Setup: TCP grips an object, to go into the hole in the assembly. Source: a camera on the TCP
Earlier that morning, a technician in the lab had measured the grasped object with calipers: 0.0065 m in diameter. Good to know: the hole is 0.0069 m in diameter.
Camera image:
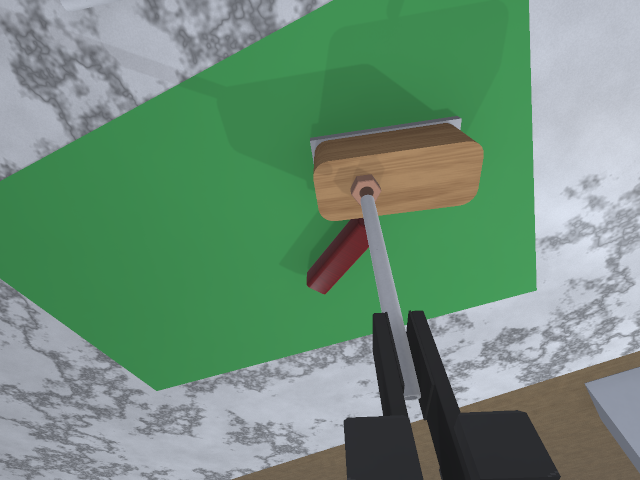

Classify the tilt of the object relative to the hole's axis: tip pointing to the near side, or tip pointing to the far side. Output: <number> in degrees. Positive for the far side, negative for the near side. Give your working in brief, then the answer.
If it were straight, the object would be seen about 29° from end-on
It's seen about 43° from end-on
Its back end leans 43 - 29 = 14° to the far side, so its tip points to the near side
=> -14
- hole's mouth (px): (366, 193)
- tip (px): (367, 200)
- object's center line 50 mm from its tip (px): (386, 290)
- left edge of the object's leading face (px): (360, 201)
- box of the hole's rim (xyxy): [359, 186, 373, 199]
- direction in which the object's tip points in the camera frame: [-0.04, -0.75, 0.66]
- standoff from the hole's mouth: 7.6 mm
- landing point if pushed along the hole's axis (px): (365, 192)
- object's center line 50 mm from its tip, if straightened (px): (386, 268)
